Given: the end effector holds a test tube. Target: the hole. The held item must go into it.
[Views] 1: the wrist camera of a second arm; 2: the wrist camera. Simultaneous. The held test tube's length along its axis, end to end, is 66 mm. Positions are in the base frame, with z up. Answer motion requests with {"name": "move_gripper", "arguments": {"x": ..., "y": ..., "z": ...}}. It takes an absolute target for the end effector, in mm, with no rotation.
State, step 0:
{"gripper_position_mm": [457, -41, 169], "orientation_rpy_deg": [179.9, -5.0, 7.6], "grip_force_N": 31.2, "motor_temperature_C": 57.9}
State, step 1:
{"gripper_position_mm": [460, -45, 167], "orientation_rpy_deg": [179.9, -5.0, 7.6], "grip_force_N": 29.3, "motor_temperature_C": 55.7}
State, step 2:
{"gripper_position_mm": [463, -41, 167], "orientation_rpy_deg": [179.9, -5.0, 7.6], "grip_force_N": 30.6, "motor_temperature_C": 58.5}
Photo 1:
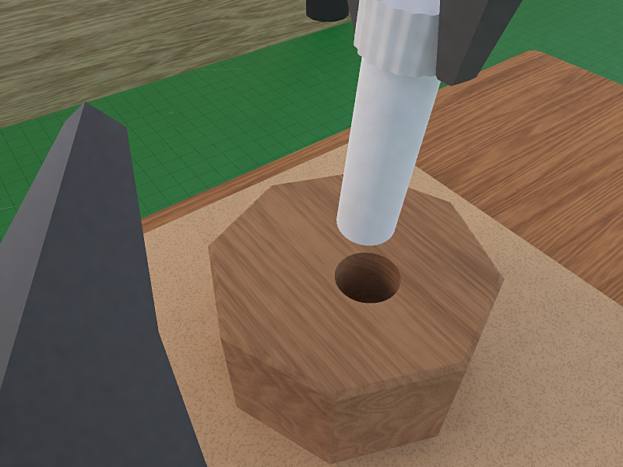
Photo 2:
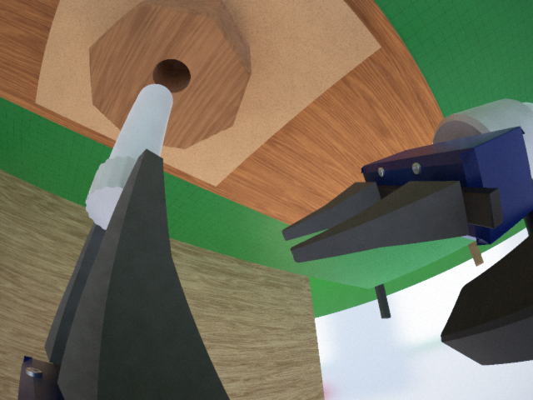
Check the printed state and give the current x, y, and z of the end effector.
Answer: [463, -41, 167]
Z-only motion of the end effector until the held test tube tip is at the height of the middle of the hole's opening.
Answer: {"name": "move_gripper", "arguments": {"x": 463, "y": -41, "z": 150}}
